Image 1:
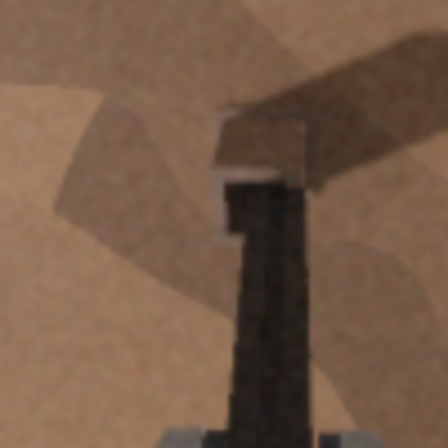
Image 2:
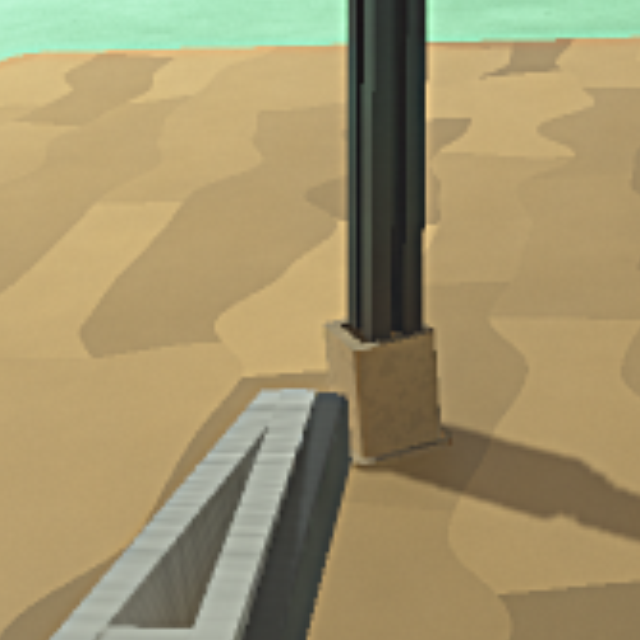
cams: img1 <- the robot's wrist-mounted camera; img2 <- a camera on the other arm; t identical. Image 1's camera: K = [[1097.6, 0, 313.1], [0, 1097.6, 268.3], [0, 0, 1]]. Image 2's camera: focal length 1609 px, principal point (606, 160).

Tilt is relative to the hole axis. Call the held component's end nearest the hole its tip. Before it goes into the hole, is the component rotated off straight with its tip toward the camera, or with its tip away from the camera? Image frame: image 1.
It's rotated with its tip away from the camera.

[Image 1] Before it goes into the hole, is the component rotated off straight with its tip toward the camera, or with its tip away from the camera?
It's rotated with its tip away from the camera.

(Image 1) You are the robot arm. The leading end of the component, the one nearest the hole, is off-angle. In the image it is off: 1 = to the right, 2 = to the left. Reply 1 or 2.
2

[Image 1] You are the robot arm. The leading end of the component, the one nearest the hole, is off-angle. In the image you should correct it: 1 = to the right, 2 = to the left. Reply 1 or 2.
1
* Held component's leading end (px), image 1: (277, 215)
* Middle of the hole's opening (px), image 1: (255, 209)
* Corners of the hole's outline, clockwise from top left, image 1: (224, 181), (286, 182), (286, 236), (226, 234)
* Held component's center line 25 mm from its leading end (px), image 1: (276, 282)
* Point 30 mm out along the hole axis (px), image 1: (242, 301)
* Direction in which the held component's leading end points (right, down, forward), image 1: [-0.02, -0.46, 0.89]
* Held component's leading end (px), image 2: (385, 327)
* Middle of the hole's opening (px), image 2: (378, 327)
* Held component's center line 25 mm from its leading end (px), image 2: (385, 195)
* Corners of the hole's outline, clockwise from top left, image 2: (339, 325), (393, 312), (418, 330), (362, 344)
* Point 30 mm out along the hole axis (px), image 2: (366, 170)
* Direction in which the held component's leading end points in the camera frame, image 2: [-0.04, 0.96, 0.29]
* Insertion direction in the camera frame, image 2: [0.03, 0.96, 0.29]
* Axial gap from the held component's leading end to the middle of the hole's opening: 1.5 mm
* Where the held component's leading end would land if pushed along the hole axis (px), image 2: (385, 335)
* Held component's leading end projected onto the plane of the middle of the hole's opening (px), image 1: (278, 211)

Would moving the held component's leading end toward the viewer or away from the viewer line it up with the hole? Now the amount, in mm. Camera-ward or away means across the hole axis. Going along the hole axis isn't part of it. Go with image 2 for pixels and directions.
3.8 mm away

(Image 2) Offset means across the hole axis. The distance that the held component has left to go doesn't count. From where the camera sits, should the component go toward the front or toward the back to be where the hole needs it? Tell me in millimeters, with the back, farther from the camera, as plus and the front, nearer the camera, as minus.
+3.8 mm
